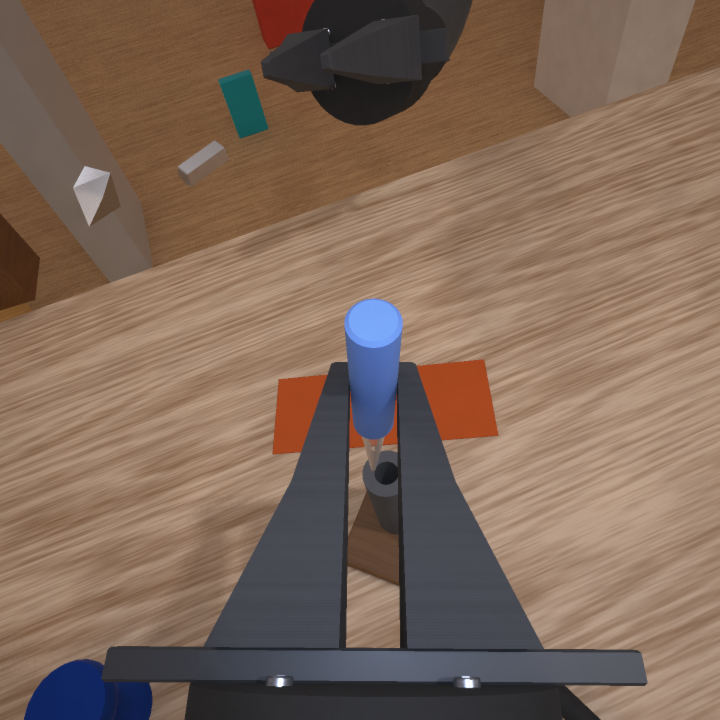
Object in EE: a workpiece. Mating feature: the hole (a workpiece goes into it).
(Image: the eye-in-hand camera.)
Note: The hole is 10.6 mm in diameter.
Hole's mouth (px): [386, 473]
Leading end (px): [373, 468]
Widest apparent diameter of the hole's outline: 25 px
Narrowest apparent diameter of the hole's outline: 23 px
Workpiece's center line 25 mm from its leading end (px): [373, 447]
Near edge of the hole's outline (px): [389, 484]
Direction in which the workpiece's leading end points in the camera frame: [0.01, 0.48, 0.88]
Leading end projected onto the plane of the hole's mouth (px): [379, 487]
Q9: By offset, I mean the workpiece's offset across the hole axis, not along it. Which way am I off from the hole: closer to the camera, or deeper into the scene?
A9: Closer to the camera.
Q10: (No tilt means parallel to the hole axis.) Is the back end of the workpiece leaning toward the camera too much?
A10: Yes
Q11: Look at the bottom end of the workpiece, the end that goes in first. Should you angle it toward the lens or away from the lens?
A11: toward
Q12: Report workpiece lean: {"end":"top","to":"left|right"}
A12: {"end":"top","to":"right"}
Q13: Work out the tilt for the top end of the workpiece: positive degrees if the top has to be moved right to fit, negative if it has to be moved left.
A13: -5°
